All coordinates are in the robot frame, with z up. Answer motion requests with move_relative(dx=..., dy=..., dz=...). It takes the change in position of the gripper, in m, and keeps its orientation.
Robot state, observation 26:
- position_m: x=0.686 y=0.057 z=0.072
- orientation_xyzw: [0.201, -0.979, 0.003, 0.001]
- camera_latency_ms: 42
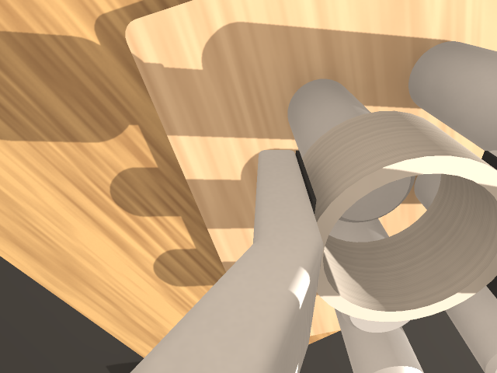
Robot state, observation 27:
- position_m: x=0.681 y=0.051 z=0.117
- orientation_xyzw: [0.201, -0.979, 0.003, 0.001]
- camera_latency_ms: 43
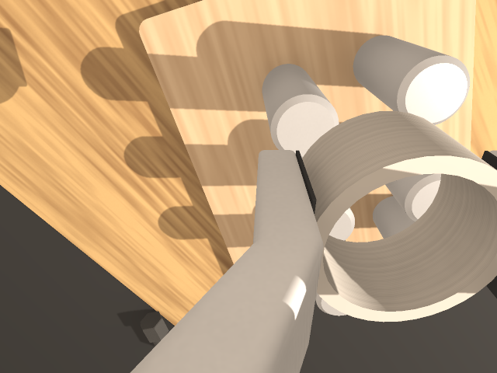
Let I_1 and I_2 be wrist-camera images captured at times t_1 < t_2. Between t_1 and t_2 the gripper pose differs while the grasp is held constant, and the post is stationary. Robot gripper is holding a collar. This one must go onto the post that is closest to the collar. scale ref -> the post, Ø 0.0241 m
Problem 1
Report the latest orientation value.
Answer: [0.201, -0.979, 0.003, 0.001]

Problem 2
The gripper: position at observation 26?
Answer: x=0.686 y=0.057 z=0.072

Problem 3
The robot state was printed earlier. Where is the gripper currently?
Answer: x=0.681 y=0.051 z=0.117
